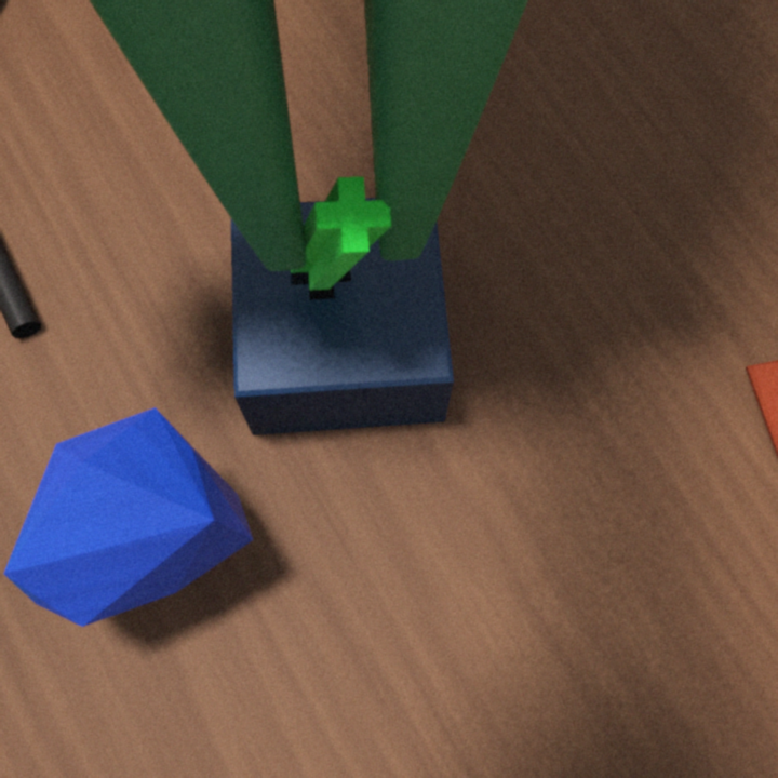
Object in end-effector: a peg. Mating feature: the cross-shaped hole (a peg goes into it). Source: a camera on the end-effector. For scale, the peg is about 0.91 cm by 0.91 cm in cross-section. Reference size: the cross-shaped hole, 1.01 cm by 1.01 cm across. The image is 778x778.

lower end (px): x=317, y=261
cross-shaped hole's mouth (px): x=320, y=272
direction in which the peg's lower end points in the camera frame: [-0.18, 0.01, 0.98]
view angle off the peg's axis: 10 degrees
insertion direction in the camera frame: [-0.01, 0.33, 0.94]
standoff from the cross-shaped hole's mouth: 4.2 mm
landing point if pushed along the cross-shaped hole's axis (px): x=319, y=273

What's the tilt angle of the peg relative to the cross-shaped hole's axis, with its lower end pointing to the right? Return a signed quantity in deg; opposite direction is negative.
-7

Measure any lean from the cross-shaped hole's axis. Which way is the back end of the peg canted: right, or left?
It's canted right.

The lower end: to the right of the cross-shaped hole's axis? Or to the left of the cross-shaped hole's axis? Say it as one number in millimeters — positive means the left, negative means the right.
0.2

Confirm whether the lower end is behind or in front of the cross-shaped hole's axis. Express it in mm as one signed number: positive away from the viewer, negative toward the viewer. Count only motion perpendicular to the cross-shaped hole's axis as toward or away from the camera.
-0.2

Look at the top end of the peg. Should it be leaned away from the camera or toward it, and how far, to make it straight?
Away from the camera, 20 degrees

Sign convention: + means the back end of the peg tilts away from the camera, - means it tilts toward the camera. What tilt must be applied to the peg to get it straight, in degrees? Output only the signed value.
+20

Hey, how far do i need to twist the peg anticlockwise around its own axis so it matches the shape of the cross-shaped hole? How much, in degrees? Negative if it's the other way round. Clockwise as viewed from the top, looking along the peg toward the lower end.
-1
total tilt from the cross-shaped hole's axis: 21 degrees
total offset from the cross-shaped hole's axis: 0.3 mm
